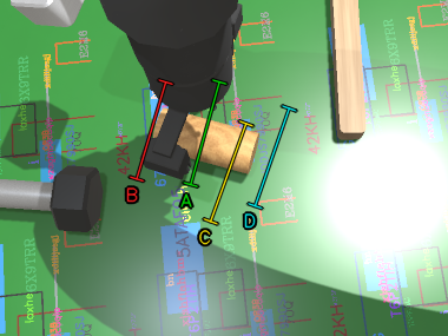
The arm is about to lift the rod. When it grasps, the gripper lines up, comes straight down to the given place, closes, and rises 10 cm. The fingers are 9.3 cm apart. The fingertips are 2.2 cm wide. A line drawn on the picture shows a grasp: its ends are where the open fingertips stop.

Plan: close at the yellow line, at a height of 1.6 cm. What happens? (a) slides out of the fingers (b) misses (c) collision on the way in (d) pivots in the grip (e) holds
e
